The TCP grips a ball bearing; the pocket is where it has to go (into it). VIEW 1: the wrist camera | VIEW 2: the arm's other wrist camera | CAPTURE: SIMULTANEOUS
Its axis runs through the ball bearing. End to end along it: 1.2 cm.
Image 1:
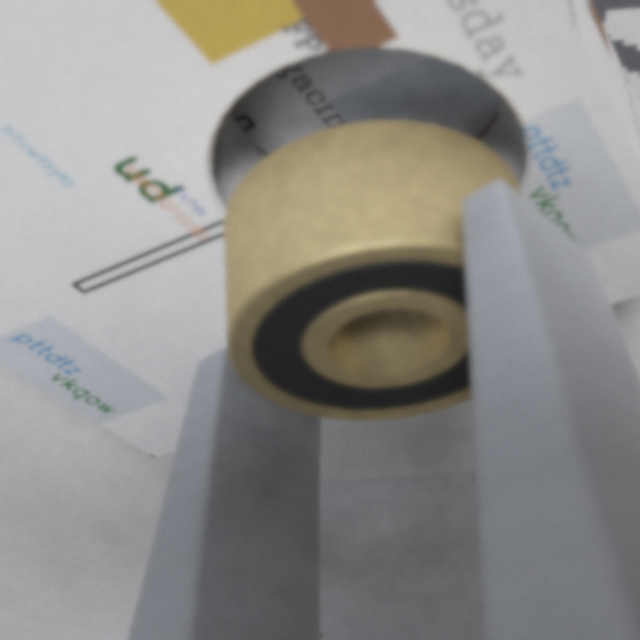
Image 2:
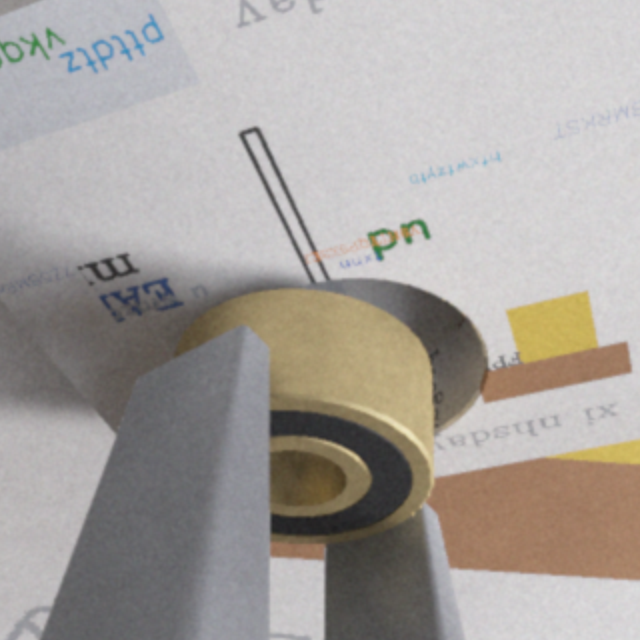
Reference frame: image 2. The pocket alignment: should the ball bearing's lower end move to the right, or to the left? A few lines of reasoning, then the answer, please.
Leading end at (301, 378), pocket at (355, 375)
Gap along the axis ≈ 1.0 mm
Pushed straight in, it lands at (302, 370)
Its miss has a component of 53.3 px to the left
Scale that way ≈ 9.61 px/mm
Offset = 53.3 / 9.61 = 5.5 mm
Answer: right
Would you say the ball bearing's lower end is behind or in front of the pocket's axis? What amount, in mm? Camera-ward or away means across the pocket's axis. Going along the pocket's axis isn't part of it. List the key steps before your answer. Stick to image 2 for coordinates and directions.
Image 2: leading end at (301, 378), pocket at (355, 375)
Image 1: leading end at (374, 228), pocket at (370, 176)
Let g be the gap along the axis, d the offset away from image 2's camera, and s the offset to the right in image 2
s ≈ -5.5 mm
In image 2 it looks 0.2 mm out along the axis: 0.75 g + 0.66 d + 0.02 s = 0.2
In image 1 it looks 0.1 mm across the axis (right is positive): 0.99 d - 0.14 s = 0.1
Solving: g = 1.0 mm, d = -0.7 mm
Answer: 0.7 mm in front
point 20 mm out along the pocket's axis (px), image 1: (381, 372)
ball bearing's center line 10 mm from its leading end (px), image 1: (386, 320)
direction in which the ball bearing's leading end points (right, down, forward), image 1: [-0.12, -0.83, 0.54]
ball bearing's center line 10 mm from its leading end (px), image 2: (295, 459)
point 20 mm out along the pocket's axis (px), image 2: (358, 540)
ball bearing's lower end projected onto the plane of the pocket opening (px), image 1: (374, 219)
